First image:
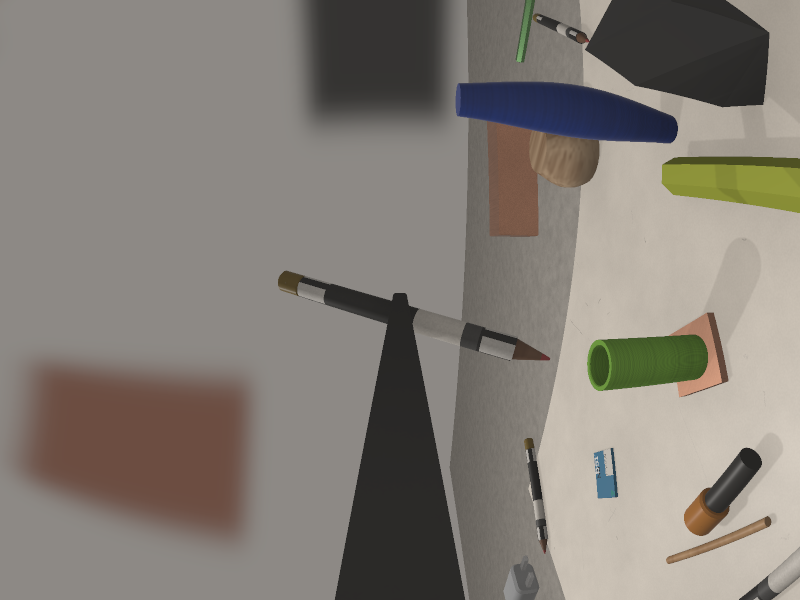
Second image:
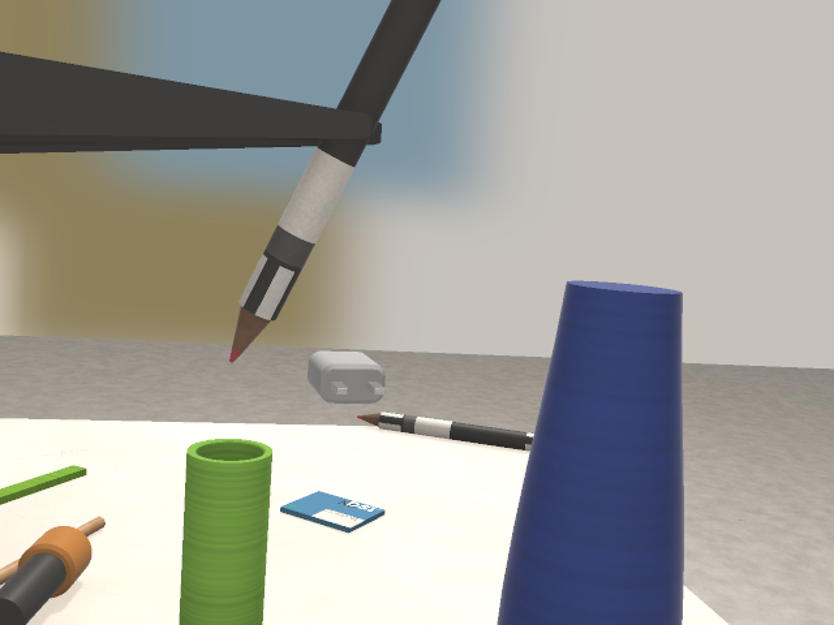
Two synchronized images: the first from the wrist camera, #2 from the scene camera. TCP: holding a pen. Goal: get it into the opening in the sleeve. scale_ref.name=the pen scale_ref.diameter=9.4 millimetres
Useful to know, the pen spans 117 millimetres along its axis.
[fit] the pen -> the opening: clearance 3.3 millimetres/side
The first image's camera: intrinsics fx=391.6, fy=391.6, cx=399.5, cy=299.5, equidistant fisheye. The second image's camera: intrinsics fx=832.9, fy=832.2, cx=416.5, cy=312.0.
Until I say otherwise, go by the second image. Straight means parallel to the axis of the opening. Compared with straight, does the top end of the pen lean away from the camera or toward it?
toward
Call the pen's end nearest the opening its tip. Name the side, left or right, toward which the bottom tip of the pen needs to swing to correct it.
right
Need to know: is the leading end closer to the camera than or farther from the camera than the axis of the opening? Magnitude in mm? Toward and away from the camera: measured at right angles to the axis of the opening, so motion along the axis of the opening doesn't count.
4.4 mm closer
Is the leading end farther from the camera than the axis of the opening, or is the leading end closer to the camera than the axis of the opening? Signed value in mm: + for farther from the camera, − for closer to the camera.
-4.4
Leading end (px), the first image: [549, 359]
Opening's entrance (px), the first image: [598, 365]
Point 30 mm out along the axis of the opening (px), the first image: [528, 369]
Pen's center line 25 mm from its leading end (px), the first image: [485, 340]
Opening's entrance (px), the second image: [230, 450]
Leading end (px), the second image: [231, 361]
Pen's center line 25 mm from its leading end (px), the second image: [279, 267]
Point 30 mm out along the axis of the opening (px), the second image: [236, 326]
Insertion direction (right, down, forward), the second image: [-0.08, 0.99, 0.12]
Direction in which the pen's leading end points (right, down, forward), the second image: [-0.47, 0.87, 0.16]
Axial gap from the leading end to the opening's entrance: 22.3 mm
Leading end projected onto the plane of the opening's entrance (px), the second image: [226, 455]
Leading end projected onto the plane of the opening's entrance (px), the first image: [601, 356]
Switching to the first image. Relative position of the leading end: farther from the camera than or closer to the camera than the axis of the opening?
Closer
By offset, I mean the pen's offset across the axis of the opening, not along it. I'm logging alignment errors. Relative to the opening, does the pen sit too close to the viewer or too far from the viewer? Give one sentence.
It sits too close to the viewer.
